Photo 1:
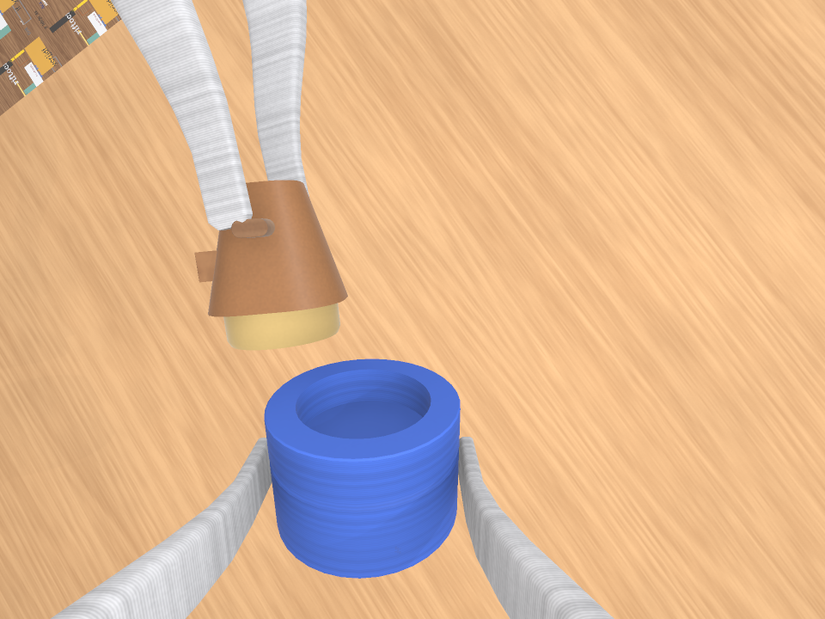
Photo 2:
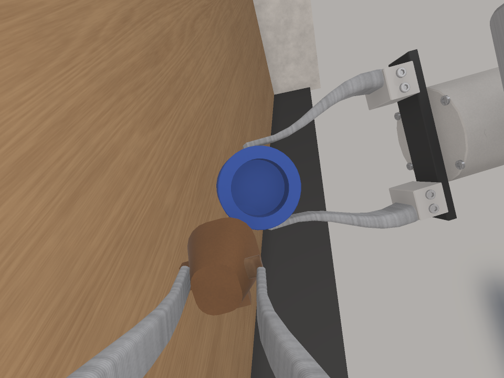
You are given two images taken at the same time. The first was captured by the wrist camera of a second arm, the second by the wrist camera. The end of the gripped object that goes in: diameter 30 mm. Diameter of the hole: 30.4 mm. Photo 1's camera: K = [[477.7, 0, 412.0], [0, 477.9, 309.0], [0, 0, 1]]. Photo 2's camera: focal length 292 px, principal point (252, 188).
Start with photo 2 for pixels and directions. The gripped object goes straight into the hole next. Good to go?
Not yet. Tilt the gripped object's back end 8° right and 8° up in the image, pivoting on its leading end. Move the gripped object 17.8 mm right and 29.6 mm up in the image. Then guide it straight in.

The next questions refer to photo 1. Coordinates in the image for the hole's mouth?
(364, 399)

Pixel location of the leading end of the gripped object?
(286, 336)

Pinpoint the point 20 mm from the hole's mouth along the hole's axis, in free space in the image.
(360, 317)

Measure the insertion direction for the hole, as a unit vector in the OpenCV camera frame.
[0.00, 0.94, 0.33]

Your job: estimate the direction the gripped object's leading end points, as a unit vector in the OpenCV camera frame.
[0.09, 0.98, 0.16]

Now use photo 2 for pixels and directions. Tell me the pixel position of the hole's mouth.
(260, 188)

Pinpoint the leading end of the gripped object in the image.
(226, 248)

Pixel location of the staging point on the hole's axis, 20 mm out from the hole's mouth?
(268, 189)

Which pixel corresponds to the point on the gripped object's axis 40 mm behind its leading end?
(216, 289)

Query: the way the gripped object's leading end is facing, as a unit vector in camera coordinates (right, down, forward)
[0.00, -0.17, 0.99]

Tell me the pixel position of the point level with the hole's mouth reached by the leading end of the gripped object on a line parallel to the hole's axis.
(226, 246)

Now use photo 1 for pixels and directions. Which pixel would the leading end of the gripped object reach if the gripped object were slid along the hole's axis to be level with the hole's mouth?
(287, 353)

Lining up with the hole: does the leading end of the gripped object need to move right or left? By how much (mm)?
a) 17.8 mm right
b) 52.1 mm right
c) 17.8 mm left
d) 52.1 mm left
a
